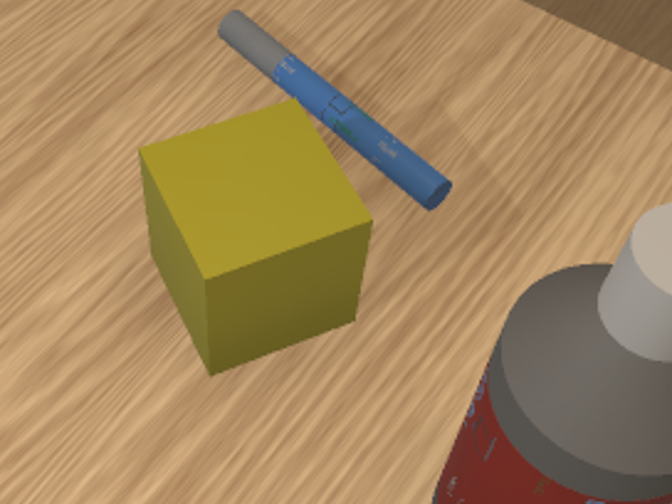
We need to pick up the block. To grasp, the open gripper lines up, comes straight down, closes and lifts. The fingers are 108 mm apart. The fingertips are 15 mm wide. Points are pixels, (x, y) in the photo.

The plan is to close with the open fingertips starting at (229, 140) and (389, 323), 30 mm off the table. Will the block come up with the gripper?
Yes.
